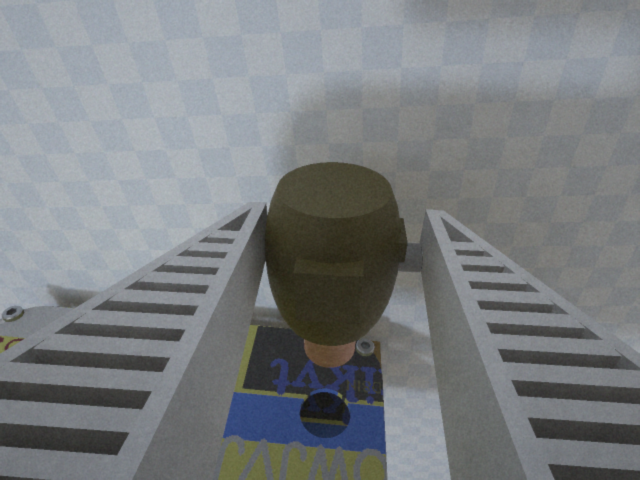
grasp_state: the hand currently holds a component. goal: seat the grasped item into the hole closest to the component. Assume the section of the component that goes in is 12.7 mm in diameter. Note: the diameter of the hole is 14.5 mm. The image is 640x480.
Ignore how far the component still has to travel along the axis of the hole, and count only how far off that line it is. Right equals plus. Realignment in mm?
0.9 mm
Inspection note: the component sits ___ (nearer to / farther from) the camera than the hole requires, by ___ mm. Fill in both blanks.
Farther from, 4.4 mm
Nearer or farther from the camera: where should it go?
nearer
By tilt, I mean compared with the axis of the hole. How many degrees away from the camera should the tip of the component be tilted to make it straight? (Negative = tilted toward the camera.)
3°
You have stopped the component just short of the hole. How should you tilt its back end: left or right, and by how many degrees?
Right, 3°
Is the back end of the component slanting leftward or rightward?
It slants leftward.
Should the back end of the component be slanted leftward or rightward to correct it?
It should be slanted rightward.
